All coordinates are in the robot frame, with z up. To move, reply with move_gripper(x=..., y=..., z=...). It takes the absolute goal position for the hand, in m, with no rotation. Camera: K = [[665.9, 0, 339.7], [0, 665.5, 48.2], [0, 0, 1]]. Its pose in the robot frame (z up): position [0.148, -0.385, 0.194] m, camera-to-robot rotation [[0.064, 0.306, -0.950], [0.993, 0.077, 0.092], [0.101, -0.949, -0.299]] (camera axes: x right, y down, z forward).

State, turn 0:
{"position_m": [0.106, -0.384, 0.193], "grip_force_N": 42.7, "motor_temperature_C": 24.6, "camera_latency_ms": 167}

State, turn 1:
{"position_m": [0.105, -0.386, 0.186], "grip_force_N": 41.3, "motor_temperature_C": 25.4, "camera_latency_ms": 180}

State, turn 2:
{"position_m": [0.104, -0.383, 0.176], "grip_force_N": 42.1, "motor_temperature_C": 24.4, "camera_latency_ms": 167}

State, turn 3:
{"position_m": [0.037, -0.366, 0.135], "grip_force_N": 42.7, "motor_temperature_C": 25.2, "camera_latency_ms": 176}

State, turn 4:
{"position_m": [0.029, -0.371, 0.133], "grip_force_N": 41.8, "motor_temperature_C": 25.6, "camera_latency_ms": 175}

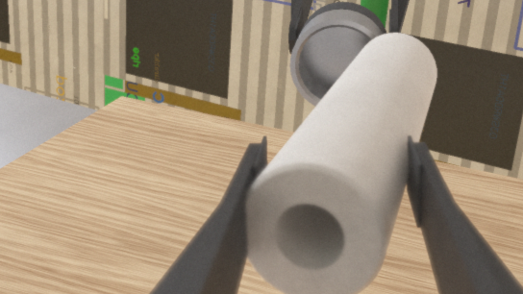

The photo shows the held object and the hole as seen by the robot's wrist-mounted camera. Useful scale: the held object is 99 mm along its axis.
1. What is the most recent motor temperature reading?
25.6 C
